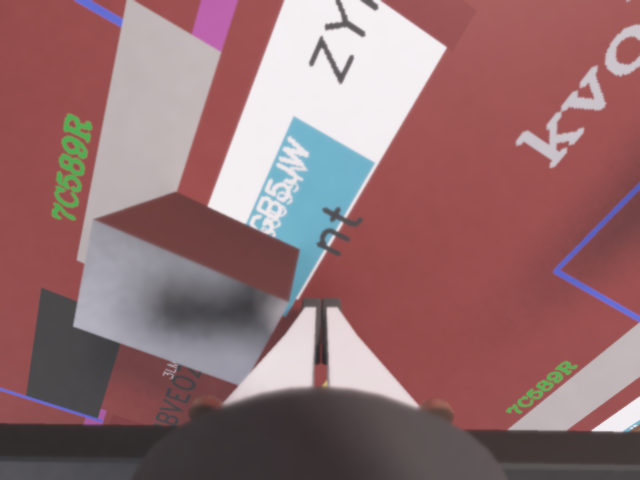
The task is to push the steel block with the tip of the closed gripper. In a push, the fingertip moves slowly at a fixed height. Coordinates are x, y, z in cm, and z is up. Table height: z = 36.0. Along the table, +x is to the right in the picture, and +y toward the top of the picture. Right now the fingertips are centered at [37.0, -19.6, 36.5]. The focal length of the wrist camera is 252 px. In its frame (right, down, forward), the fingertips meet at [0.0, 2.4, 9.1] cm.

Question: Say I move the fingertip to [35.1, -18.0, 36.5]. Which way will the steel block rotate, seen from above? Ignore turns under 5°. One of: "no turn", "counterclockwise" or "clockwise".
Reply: counterclockwise

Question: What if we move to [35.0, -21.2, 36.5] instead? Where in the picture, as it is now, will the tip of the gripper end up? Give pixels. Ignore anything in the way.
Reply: [268, 341]

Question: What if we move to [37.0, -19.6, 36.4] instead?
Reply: [321, 306]

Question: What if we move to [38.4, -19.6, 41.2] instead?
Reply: [392, 461]

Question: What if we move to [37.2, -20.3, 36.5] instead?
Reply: [325, 323]
